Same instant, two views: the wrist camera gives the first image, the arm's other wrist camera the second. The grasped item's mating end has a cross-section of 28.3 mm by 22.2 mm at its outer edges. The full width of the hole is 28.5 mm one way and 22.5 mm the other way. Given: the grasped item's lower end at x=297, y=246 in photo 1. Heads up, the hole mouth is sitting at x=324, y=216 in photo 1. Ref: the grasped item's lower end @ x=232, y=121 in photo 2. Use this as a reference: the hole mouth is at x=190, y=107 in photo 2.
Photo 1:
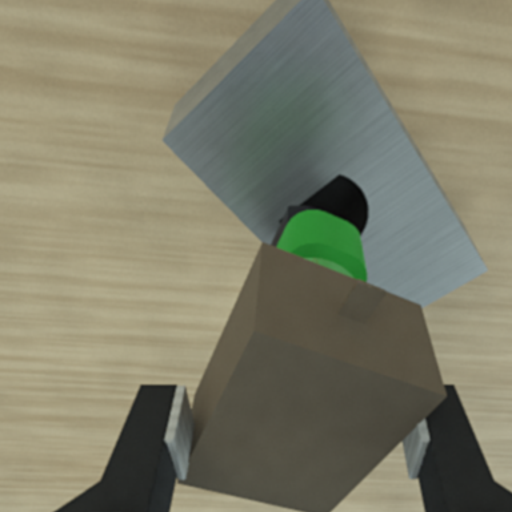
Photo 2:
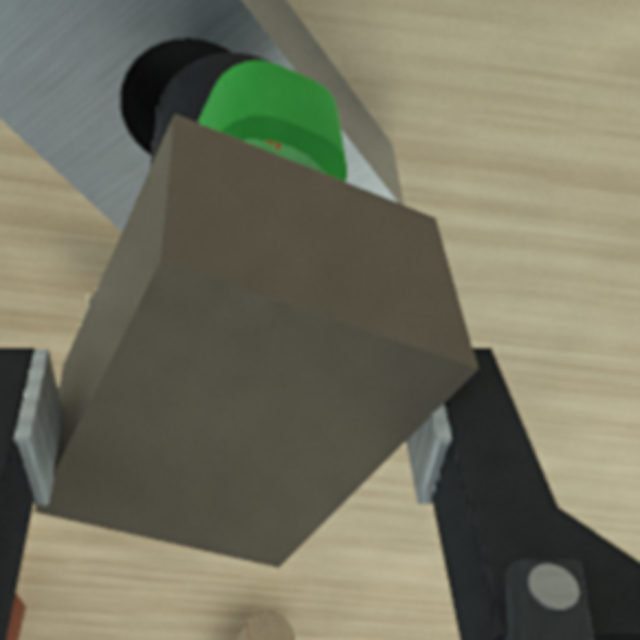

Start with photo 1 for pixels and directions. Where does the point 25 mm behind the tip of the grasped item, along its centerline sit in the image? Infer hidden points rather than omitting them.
x=297, y=295
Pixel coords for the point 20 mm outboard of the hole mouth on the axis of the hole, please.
x=329, y=251
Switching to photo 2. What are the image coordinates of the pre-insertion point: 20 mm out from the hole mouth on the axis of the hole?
x=182, y=162
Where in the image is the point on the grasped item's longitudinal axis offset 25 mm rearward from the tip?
x=232, y=201
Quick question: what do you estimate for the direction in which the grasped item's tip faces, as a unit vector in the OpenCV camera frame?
[0.00, -0.73, 0.69]
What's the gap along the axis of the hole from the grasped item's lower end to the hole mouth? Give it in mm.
11.3 mm
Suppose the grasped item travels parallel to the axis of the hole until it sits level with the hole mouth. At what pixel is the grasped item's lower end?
x=235, y=92
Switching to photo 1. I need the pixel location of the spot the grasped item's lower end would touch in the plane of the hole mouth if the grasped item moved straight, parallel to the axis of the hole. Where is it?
x=296, y=227
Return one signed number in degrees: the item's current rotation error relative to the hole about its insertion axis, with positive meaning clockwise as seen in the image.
-27
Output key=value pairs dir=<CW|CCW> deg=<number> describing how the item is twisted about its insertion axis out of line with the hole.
dir=CCW deg=27
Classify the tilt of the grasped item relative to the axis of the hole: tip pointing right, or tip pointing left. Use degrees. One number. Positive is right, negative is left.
2
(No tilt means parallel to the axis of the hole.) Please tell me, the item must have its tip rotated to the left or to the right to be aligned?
To the left.
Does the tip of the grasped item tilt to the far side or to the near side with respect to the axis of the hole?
Far side
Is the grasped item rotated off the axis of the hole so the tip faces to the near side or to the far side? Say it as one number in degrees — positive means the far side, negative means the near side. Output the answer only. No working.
2
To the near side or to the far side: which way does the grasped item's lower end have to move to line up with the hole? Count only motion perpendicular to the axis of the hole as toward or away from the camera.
Near side
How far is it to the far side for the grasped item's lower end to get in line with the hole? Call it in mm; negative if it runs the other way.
-2.4
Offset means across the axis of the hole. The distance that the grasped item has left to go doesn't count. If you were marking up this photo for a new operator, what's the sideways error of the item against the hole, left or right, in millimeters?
Left, 9.2 mm
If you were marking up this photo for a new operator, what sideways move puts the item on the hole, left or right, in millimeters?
Right, 9.2 mm
